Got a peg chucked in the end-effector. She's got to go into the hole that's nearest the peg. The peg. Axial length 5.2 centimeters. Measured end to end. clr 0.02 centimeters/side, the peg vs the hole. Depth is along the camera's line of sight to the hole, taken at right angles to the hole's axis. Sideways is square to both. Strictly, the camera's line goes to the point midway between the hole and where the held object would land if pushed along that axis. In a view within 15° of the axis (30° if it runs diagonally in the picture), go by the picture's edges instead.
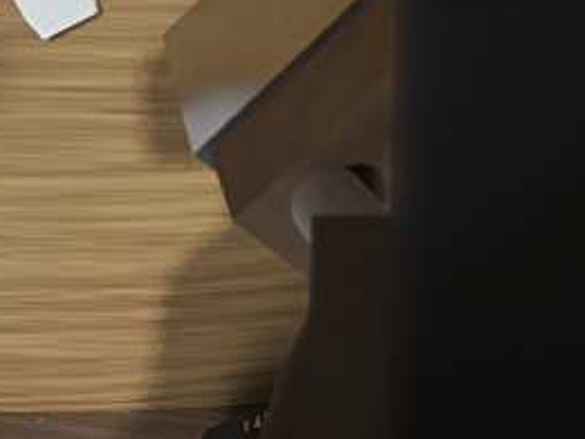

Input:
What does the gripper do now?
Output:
Swing the peg's back end 4.9° to the left and 3.6° further from the camera, pivoting on its leading end. Shift the peg 3.6 mm to the right and 4.1 mm further from the camera. Then guide it straight in.
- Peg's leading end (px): (328, 201)
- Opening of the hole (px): (353, 196)
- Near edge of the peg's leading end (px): (311, 173)
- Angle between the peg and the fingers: 19.4°
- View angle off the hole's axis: 36.7°
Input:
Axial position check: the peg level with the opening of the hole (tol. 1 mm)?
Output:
No
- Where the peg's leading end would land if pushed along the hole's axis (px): (321, 189)
